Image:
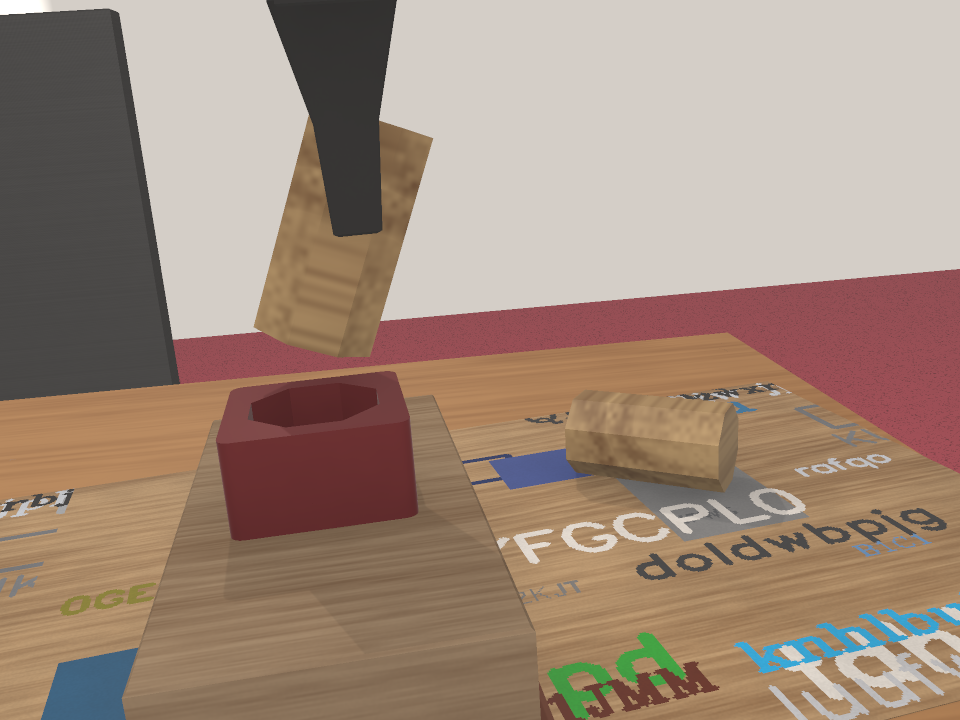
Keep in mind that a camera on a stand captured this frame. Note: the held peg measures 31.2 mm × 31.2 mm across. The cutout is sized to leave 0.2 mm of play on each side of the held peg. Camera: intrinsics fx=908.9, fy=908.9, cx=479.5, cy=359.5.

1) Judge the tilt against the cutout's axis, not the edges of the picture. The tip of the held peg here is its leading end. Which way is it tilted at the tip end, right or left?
left

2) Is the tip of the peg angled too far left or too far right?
Too far left

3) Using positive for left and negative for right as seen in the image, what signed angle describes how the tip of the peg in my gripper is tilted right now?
21°

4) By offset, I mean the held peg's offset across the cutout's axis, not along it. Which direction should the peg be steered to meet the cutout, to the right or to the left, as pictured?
It should be steered to the left.

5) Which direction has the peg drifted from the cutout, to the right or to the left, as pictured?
It has drifted to the right.

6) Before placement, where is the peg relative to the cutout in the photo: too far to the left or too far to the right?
It's too far to the right.

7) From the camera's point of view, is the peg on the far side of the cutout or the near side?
The far side
